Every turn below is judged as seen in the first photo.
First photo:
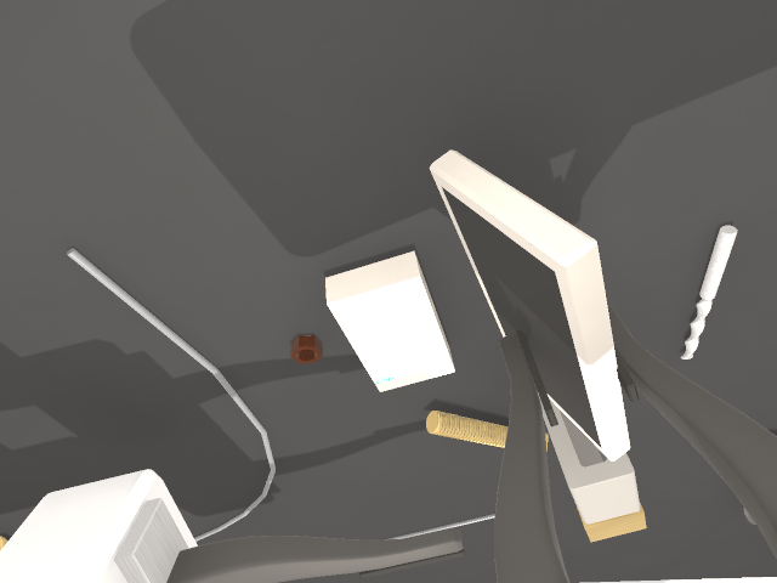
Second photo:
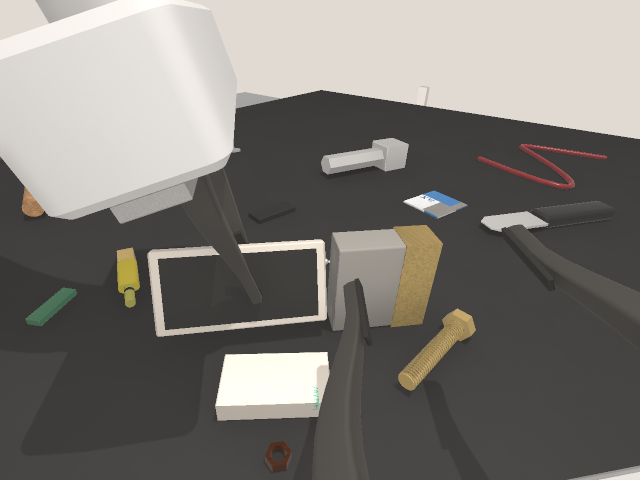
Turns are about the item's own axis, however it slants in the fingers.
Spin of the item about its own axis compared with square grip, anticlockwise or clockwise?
anticlockwise
